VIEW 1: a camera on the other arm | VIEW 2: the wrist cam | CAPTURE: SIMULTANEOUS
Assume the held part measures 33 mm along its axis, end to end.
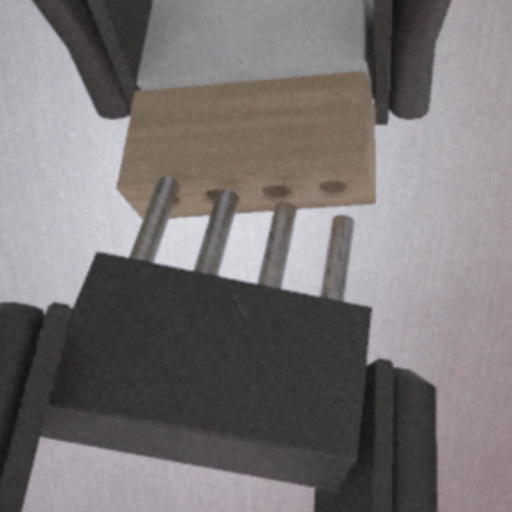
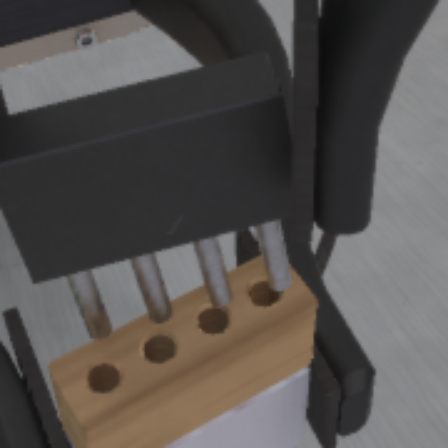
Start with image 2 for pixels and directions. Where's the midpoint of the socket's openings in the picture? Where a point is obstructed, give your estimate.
x=186, y=332
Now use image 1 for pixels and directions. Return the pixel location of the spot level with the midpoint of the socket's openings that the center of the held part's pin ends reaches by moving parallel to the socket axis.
x=258, y=188
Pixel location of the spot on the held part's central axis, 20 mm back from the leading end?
x=223, y=336
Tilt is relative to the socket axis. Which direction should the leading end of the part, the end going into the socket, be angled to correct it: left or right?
left
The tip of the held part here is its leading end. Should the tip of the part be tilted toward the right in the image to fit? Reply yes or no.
no
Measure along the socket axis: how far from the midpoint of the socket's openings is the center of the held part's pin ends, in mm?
2.2 mm
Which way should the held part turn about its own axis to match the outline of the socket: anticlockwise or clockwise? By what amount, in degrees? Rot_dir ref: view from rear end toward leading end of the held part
20° anticlockwise
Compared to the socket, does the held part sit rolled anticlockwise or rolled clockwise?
clockwise
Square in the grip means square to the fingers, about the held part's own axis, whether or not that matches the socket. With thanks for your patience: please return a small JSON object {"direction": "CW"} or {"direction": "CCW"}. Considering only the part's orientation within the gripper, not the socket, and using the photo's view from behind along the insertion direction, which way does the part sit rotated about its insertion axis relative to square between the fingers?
{"direction": "CCW"}
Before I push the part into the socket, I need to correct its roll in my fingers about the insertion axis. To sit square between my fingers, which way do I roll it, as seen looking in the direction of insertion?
Clockwise
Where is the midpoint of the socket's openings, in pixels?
x=248, y=195
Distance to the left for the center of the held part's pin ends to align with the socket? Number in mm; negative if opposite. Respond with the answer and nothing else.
1.2
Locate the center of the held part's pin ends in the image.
x=256, y=203
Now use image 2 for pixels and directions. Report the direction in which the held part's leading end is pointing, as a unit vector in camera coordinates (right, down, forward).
[0.13, 0.74, 0.66]
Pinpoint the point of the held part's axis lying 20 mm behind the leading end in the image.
x=157, y=193
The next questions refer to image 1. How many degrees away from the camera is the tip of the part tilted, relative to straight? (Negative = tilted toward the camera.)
11°
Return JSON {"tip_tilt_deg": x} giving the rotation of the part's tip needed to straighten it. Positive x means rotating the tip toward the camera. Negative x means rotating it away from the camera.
{"tip_tilt_deg": 11}
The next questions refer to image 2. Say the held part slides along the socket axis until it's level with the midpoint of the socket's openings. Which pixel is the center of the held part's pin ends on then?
x=191, y=315
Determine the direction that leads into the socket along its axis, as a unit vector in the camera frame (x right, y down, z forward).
[-0.06, 0.64, 0.77]
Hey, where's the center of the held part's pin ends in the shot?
x=191, y=306
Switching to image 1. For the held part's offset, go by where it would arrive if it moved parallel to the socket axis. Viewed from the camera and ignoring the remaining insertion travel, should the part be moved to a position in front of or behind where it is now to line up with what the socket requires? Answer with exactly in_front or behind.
behind
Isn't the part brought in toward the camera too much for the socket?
Yes
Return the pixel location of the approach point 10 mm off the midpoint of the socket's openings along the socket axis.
x=242, y=263
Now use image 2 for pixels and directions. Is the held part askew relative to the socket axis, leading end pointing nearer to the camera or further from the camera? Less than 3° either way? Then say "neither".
nearer
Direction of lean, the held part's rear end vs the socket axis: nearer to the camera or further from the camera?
further
